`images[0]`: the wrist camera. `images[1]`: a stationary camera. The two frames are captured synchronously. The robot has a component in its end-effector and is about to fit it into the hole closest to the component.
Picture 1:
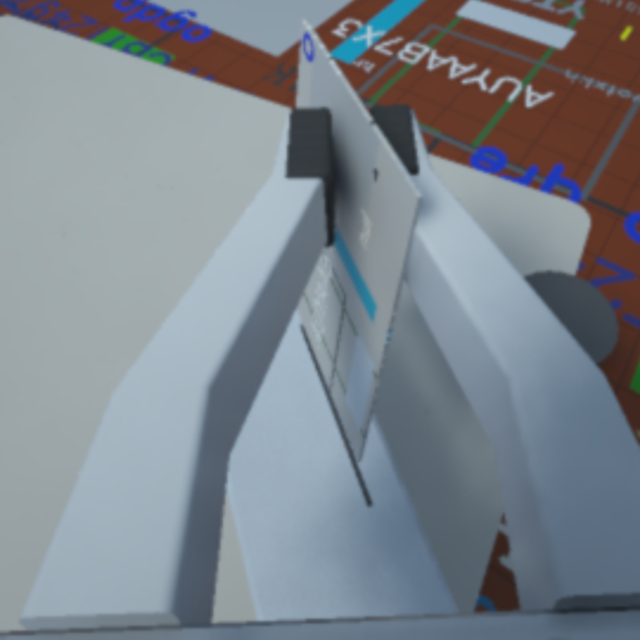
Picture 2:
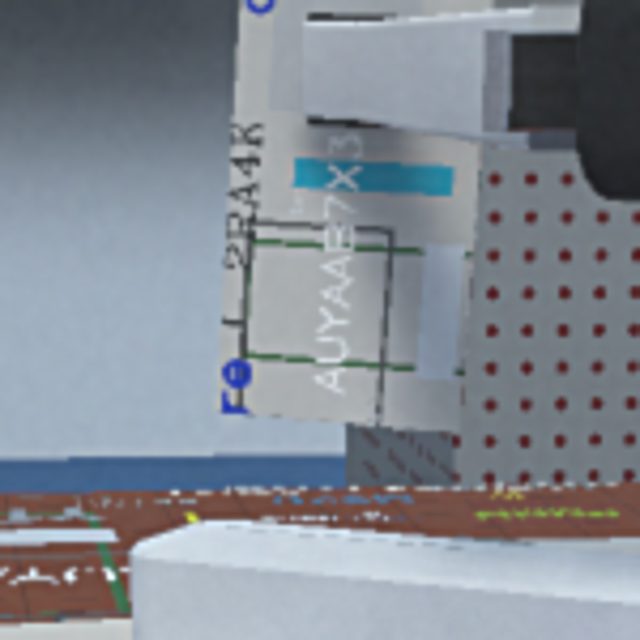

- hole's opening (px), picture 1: [332, 405]
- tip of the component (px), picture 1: [318, 358]
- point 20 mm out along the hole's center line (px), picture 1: [329, 366]
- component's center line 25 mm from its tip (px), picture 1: [326, 298]
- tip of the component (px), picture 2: [335, 422]
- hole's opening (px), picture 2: [345, 537]
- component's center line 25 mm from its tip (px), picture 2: [344, 296]
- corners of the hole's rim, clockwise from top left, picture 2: [229, 528], [232, 527], [464, 547], [461, 548]
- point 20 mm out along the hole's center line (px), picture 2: [345, 440]
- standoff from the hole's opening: 23.8 mm
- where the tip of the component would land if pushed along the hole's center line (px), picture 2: [335, 539]
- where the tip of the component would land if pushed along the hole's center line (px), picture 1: [322, 404]
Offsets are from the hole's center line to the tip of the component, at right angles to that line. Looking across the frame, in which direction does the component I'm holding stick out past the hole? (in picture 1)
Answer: To the left.
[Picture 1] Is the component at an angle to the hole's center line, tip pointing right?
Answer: no
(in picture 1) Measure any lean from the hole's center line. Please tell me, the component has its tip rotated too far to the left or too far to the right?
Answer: Too far to the left.
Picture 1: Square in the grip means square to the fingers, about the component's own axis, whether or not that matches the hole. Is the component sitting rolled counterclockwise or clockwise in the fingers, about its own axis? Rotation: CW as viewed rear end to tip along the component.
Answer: counterclockwise
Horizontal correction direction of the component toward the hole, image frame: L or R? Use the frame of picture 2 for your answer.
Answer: R
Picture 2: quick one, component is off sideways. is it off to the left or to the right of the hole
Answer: to the left
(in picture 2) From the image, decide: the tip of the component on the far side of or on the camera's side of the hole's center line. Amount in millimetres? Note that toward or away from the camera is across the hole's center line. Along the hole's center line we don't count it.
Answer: 1.7 mm to the camera's side
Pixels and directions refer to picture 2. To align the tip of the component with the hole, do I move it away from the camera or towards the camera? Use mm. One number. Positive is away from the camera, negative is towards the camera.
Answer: 1.7
